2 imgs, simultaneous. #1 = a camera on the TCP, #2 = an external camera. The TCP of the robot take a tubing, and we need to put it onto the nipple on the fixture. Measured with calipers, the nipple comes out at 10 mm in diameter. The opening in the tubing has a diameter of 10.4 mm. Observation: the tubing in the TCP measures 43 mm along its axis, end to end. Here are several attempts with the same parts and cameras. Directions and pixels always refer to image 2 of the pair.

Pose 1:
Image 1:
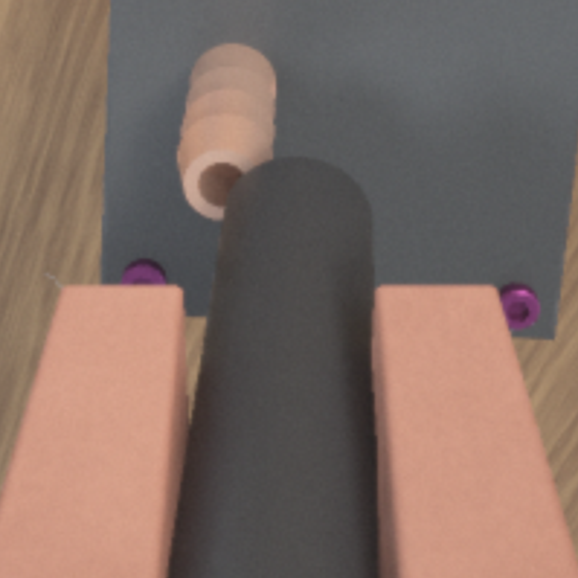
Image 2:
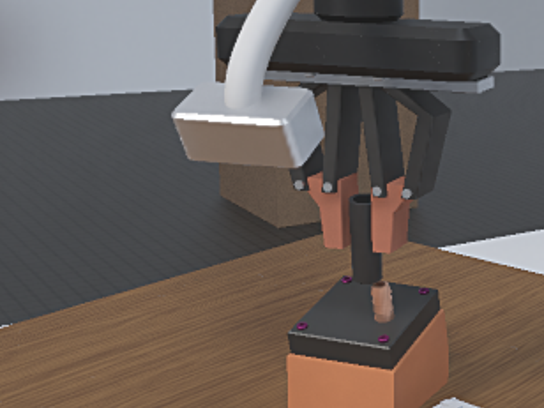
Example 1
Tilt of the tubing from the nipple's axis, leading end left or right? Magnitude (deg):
left, 5 degrees
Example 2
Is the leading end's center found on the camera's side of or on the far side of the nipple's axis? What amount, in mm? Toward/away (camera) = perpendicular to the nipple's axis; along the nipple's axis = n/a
far side, 5.8 mm
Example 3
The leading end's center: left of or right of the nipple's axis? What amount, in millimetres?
left, 5.5 mm
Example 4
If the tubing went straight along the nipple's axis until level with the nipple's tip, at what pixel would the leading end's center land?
(368, 280)

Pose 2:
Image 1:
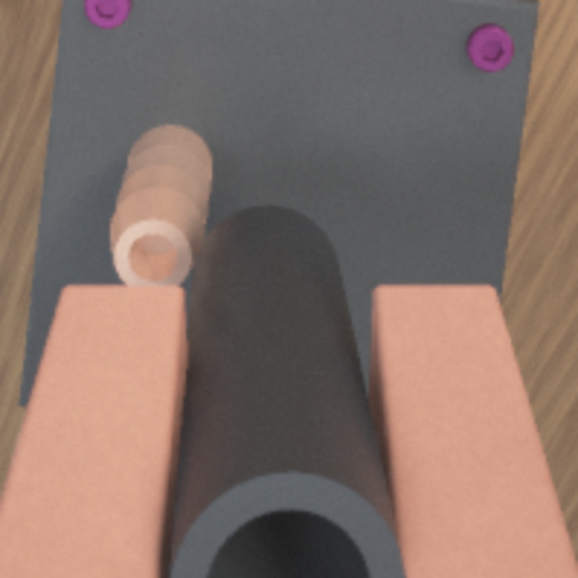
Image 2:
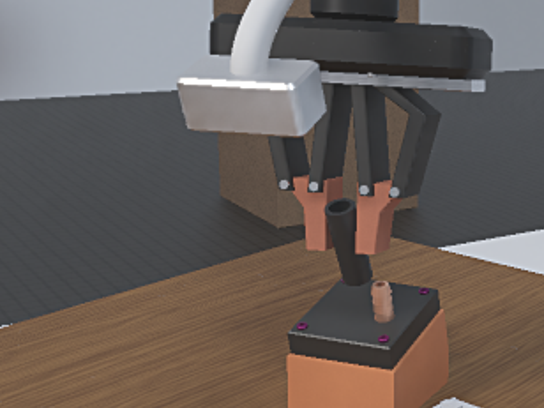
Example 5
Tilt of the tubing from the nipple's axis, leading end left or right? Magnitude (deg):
right, 5 degrees
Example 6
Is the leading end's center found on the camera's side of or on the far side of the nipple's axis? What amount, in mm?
far side, 5.9 mm
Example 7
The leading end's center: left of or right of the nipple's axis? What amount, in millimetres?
left, 10.0 mm
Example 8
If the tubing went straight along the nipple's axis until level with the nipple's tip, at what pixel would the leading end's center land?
(358, 281)

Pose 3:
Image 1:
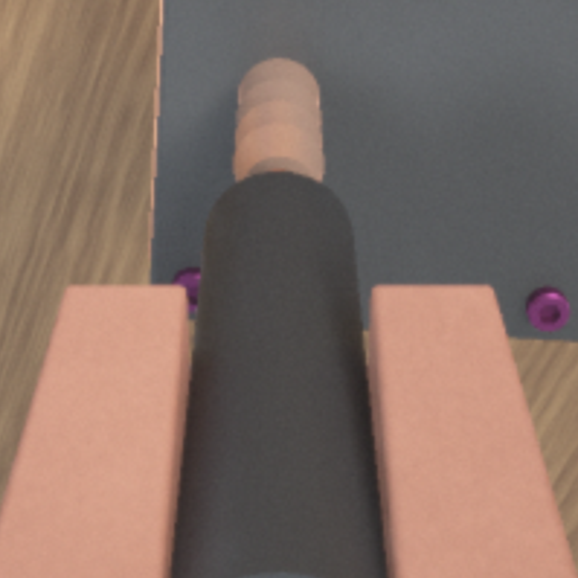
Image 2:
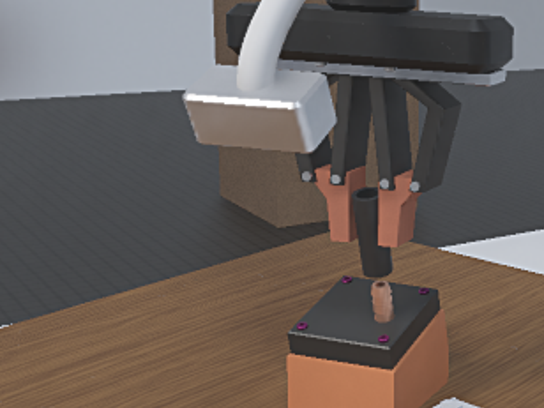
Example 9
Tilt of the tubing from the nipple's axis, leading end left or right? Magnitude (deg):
0 degrees
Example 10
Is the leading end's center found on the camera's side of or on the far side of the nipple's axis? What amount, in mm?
0.0 mm
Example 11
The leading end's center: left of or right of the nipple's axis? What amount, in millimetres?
0.0 mm
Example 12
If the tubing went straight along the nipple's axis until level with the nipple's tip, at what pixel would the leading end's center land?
(380, 284)

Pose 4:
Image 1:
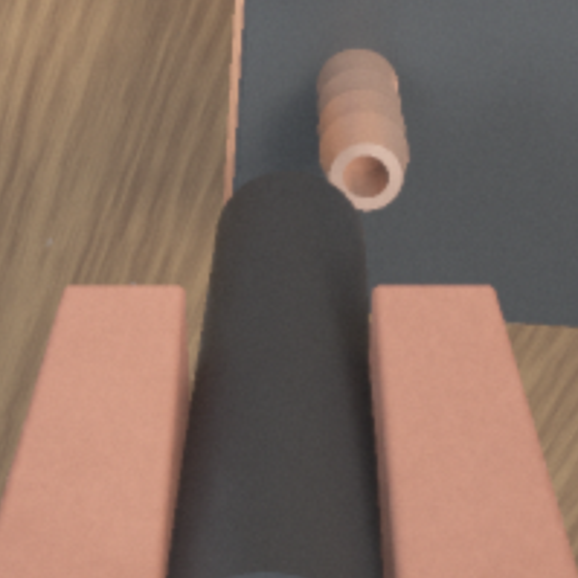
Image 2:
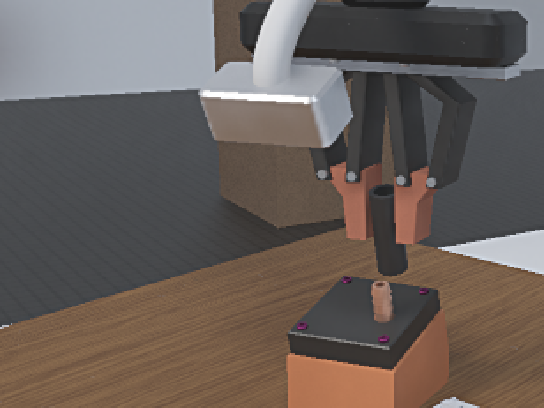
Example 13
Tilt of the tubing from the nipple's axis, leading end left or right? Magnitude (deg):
left, 1 degree
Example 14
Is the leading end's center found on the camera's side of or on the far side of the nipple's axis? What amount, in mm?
camera's side, 3.6 mm
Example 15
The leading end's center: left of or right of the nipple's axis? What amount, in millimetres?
right, 7.3 mm
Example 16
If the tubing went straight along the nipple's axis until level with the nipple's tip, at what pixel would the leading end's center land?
(395, 286)

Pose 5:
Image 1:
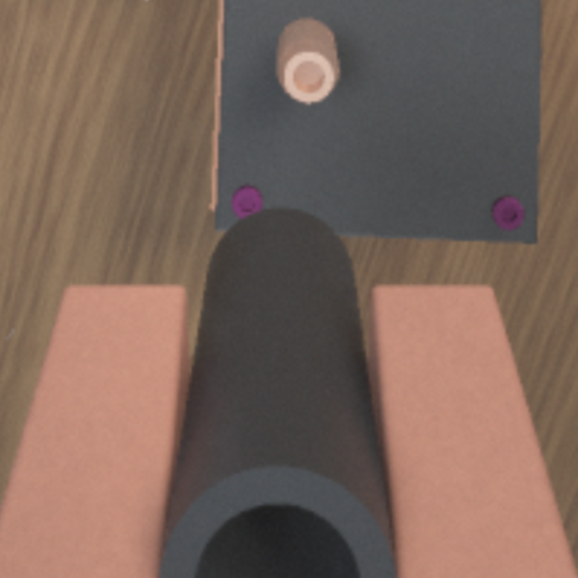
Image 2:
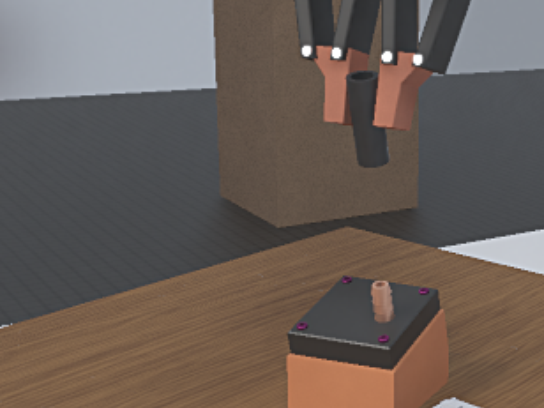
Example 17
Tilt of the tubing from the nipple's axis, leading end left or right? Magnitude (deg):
0 degrees
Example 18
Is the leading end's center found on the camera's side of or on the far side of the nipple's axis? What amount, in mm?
far side, 0.3 mm
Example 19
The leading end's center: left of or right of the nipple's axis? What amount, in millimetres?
right, 4.9 mm
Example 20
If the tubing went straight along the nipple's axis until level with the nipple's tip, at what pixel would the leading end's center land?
(390, 282)
